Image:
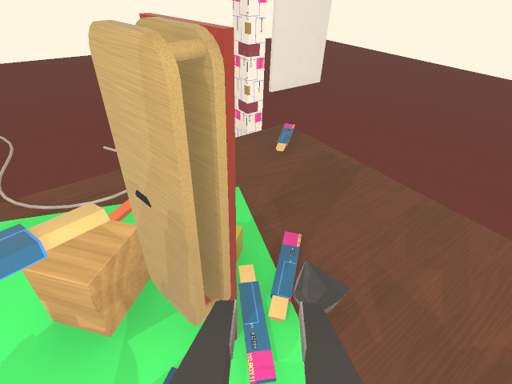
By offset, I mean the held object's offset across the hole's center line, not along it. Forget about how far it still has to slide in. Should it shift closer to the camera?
No
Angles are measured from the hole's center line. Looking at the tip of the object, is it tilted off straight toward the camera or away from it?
Away
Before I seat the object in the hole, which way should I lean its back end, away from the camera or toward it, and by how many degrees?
Away from the camera, by 5 degrees.
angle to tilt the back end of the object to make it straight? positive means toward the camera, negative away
-5°
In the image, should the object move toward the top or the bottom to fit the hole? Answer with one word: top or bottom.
bottom
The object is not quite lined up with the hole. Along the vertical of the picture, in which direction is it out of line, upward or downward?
Upward
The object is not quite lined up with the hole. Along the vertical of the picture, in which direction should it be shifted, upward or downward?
Downward
